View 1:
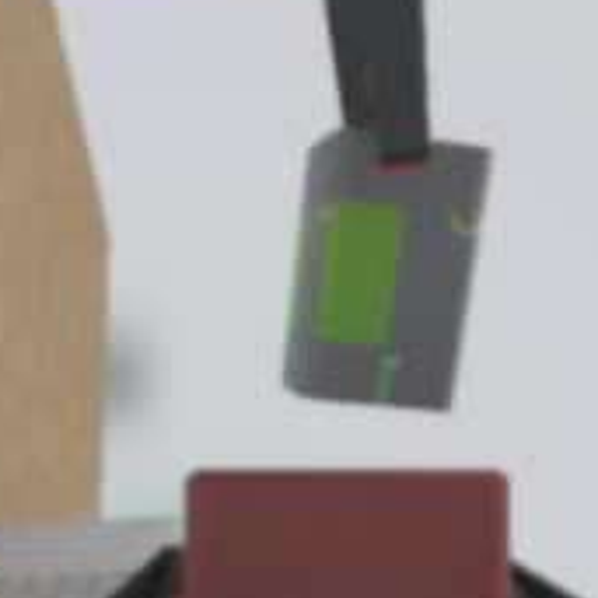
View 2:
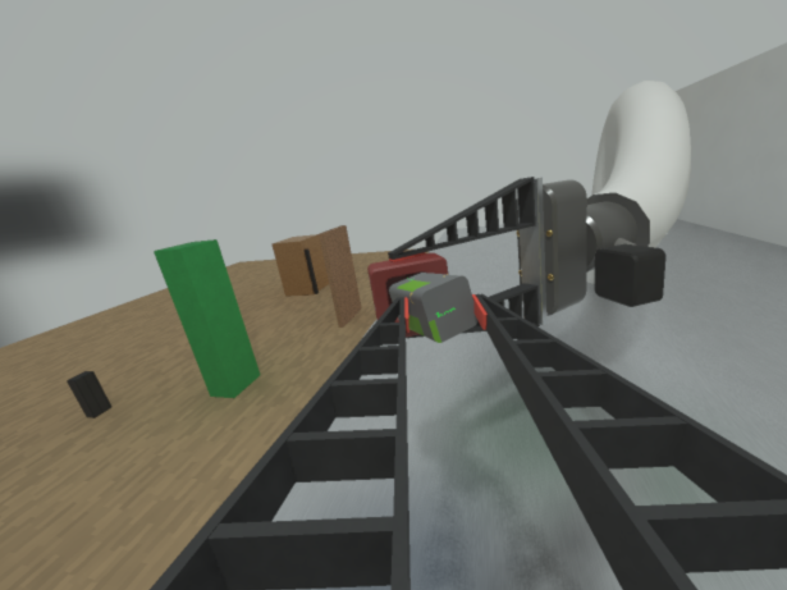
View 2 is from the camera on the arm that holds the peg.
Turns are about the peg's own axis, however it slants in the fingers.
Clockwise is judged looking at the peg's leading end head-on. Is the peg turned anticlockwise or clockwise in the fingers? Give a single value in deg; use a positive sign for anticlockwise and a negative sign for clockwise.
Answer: -17
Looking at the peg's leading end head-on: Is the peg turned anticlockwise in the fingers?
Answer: no
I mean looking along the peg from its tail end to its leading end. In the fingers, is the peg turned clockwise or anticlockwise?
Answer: anticlockwise
